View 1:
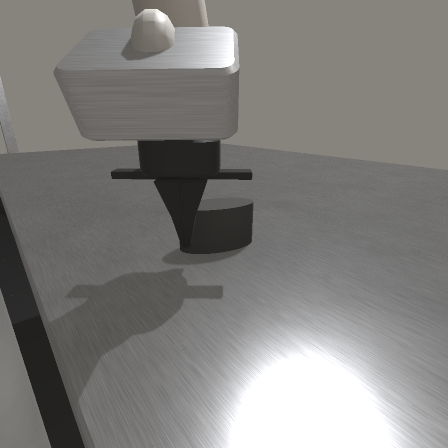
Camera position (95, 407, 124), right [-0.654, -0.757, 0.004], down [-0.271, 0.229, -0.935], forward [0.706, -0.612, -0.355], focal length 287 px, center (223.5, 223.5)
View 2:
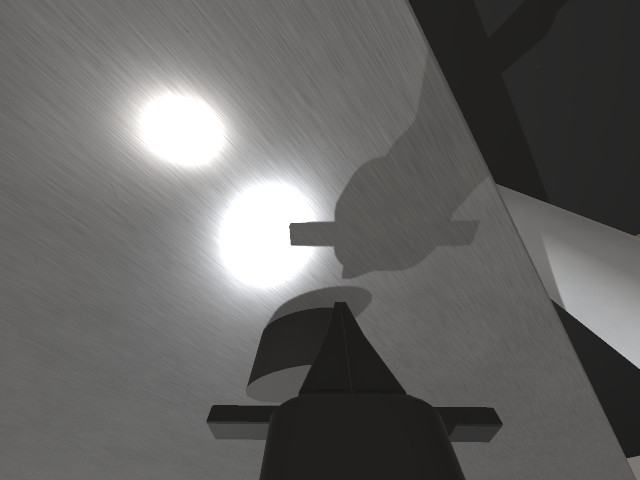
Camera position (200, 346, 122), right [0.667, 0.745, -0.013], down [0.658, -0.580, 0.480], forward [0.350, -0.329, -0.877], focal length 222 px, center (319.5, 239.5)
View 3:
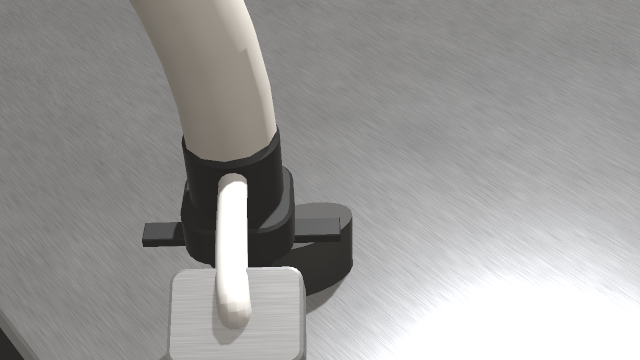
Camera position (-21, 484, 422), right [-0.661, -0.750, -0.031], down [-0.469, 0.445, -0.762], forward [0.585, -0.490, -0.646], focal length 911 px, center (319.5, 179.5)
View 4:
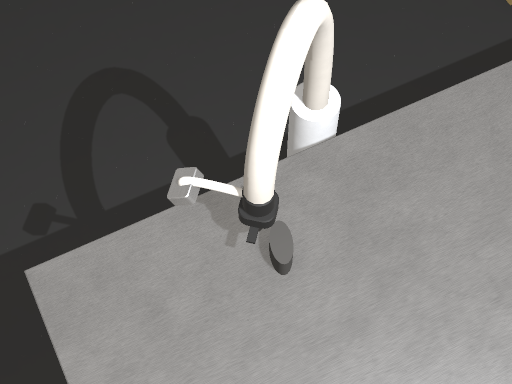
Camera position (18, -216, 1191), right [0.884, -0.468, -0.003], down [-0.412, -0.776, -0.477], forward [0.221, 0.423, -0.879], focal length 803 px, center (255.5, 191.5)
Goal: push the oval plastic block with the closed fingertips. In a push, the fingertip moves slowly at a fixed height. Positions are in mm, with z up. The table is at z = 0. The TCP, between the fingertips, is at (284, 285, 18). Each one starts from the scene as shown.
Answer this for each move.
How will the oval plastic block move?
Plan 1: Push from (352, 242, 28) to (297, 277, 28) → It slides, and turns counterclockwise by about 35° (seen from above).
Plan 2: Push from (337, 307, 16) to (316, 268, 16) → It slides along with almost no turn.
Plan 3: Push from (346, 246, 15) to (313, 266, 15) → It slides, and turns counterclockwise by about 30° (seen from above).
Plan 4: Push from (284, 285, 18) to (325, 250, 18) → It slides, and turns clockwise by about 50° (seen from above).
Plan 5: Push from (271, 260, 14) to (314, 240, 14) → It slides, and turns clockwise by about 35° (seen from above).
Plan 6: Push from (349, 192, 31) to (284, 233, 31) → It slides, and turns clockwise by about 45° (seen from above).
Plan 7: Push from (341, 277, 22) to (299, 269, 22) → It slides, and turns counterclockwise by about 30° (seen from above).
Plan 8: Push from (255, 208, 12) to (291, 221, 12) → It slides, and turns counterclockwise by about 25° (seen from above).
